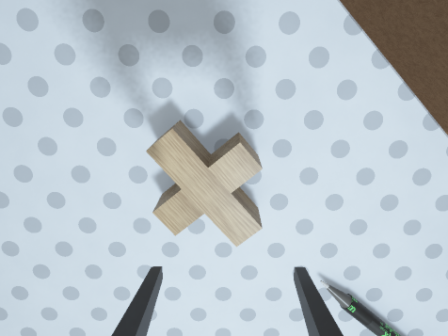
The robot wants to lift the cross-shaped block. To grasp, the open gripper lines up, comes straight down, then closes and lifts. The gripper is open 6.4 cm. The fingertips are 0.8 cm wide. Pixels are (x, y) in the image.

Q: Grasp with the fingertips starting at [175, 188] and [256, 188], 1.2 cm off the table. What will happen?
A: A finger hits the cross-shaped block on the way in.
